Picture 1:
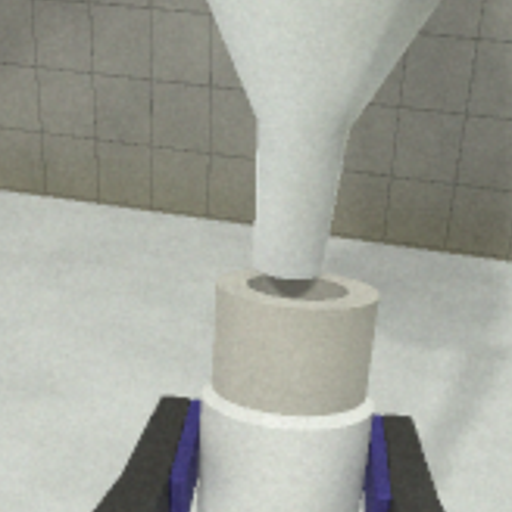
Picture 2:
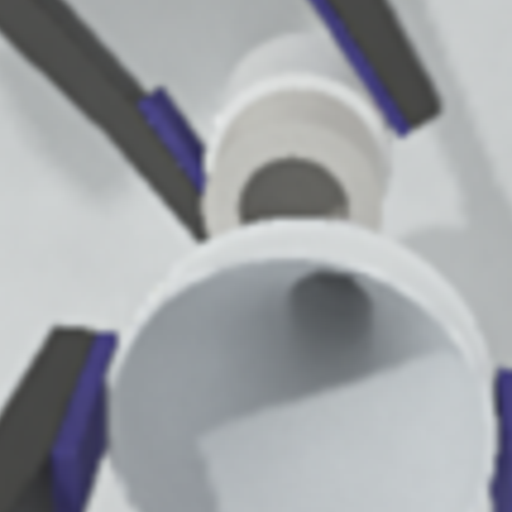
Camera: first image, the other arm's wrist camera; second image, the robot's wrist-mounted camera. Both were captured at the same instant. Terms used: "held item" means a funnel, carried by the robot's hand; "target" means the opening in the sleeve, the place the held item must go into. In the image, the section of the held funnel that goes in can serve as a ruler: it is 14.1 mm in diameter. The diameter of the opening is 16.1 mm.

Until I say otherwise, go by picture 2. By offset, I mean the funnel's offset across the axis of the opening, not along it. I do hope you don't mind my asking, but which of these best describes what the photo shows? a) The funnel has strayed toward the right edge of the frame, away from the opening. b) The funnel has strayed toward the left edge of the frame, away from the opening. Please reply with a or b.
a

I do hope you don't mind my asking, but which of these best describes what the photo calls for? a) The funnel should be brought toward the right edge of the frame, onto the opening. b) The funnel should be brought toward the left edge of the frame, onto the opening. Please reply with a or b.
b

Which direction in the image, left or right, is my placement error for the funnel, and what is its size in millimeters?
Right, 7.6 mm

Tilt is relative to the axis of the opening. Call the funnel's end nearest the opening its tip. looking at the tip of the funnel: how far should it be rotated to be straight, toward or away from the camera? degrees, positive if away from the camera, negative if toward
-3°

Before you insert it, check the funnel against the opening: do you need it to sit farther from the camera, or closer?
Closer

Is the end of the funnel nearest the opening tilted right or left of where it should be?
right

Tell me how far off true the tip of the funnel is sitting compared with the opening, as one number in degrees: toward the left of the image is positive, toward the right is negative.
-4°

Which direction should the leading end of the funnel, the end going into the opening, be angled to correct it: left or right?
left
